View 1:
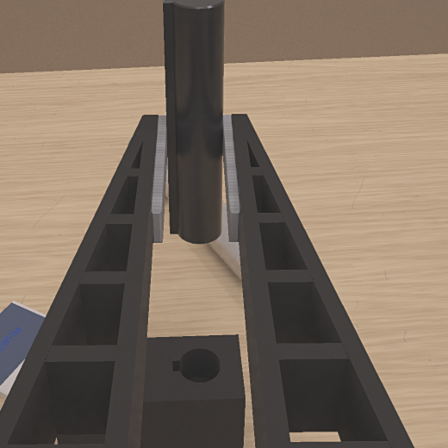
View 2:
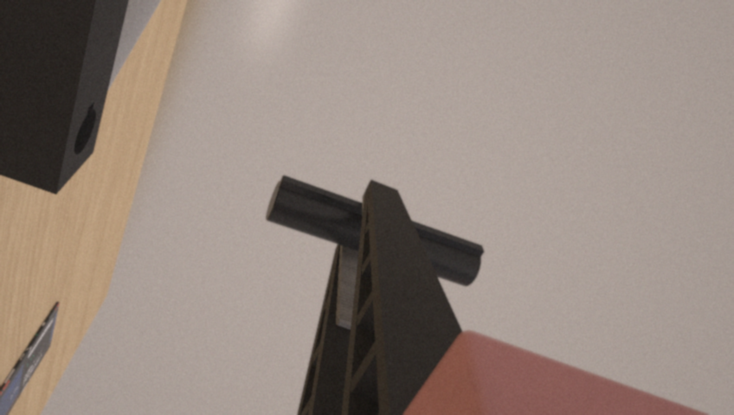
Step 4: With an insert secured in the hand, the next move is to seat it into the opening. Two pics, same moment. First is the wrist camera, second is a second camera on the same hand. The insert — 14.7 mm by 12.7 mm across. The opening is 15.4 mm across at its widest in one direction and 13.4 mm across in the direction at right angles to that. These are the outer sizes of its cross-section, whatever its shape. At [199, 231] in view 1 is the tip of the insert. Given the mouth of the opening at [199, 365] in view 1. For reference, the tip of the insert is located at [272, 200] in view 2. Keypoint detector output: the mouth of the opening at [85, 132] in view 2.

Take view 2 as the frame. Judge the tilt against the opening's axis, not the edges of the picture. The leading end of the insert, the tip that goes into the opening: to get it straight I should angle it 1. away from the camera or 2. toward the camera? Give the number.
1
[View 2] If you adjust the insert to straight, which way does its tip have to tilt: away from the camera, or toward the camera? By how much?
Away from the camera, 3 degrees
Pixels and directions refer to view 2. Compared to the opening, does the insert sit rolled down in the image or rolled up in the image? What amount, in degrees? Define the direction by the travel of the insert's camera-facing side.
2° up
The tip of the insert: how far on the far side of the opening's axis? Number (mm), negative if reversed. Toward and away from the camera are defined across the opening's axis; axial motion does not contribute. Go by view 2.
+1.2
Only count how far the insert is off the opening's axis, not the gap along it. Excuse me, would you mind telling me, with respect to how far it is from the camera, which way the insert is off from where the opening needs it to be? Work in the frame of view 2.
Too far from the camera
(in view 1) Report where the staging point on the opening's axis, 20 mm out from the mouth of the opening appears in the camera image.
[199, 320]
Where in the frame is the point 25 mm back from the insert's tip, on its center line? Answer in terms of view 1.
[199, 154]
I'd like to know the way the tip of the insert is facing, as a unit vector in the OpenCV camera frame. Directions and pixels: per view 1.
[0.01, 0.89, 0.45]
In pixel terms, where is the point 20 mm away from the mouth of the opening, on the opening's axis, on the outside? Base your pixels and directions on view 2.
[157, 159]
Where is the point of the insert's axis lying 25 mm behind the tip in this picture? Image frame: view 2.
[350, 226]
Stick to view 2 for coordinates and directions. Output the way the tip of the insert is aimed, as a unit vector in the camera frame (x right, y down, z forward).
[-0.91, -0.32, -0.26]
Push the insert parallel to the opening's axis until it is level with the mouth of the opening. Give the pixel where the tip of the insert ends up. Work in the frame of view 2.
[87, 130]
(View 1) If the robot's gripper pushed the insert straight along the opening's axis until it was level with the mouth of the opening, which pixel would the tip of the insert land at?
[200, 361]
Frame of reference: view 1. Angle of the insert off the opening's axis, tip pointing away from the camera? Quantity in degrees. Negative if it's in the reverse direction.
-3
